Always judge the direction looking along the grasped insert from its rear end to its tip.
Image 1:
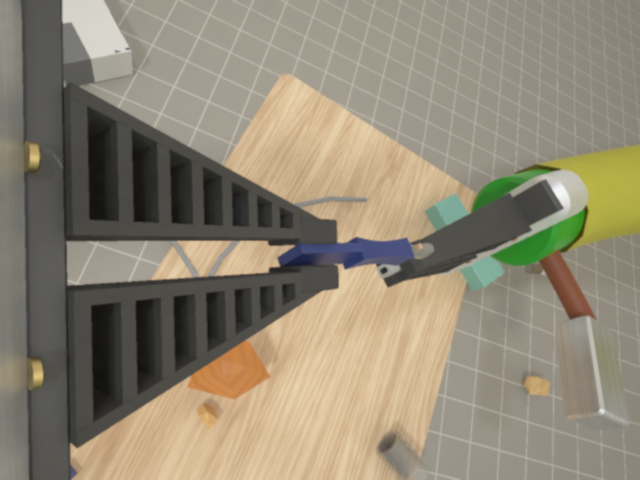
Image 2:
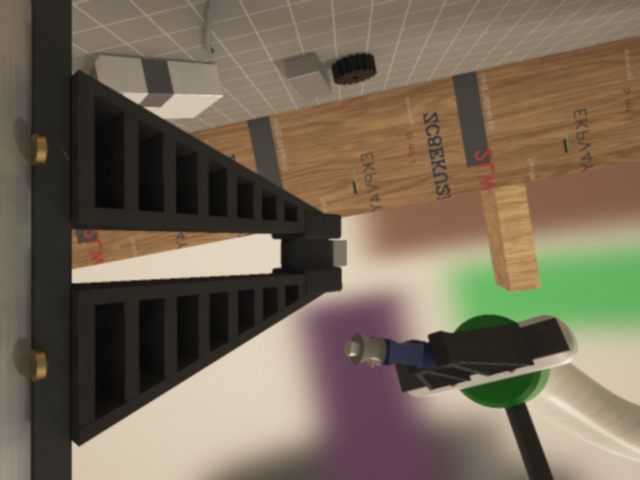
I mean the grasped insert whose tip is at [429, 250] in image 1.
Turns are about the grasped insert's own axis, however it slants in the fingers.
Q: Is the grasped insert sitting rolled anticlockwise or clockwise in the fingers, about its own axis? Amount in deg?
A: anticlockwise, 22°
